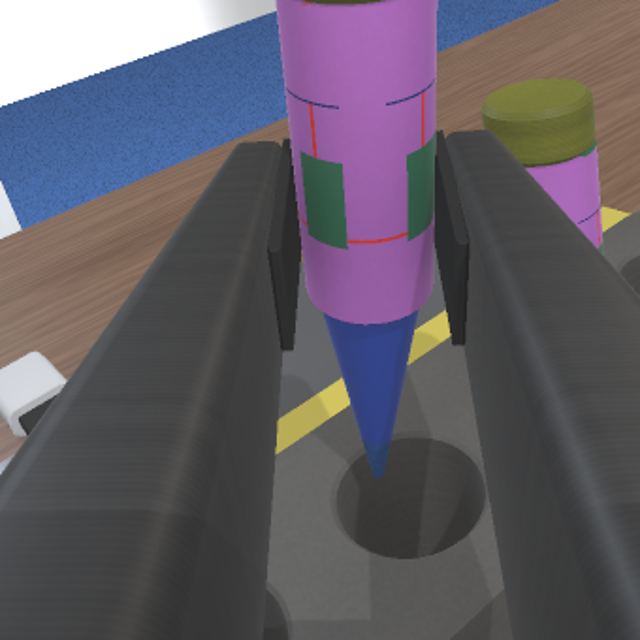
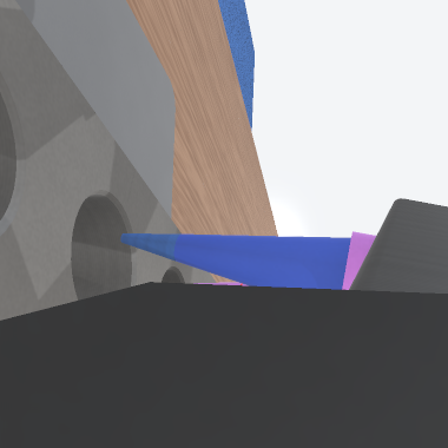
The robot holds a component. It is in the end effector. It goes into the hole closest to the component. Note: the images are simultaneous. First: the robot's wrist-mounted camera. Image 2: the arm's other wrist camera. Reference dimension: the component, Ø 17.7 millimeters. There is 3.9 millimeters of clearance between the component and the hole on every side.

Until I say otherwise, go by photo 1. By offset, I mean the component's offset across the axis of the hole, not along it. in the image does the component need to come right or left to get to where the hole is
right

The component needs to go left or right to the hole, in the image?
Right

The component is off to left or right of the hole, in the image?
Left

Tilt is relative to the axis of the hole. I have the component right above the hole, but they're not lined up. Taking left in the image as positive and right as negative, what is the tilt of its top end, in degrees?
-7.2°

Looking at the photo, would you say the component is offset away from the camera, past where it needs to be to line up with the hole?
Yes

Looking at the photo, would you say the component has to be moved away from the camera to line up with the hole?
No

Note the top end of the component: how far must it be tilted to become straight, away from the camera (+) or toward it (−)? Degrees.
8.7°
